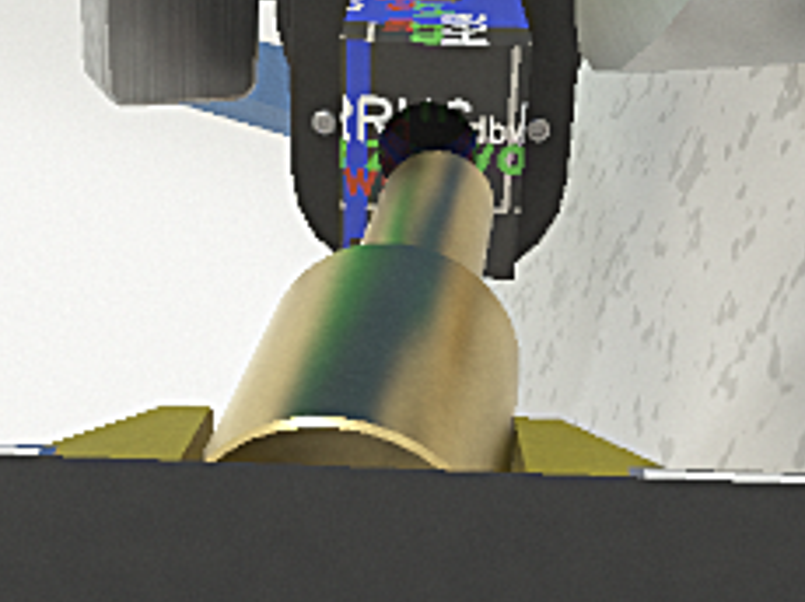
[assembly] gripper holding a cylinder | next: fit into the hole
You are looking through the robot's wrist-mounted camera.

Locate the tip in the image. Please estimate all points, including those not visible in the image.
[437, 205]
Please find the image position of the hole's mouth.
[428, 152]
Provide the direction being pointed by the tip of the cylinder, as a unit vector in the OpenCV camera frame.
[0.12, -0.47, 0.88]
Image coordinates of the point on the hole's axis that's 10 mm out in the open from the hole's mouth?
[427, 173]
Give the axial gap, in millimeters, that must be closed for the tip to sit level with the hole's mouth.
25.5 mm
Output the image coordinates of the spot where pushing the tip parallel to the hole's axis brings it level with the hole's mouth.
[437, 146]
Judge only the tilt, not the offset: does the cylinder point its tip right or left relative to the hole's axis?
right
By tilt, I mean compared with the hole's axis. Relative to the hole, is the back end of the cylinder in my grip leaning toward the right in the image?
No
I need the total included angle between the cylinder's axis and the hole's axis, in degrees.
6°
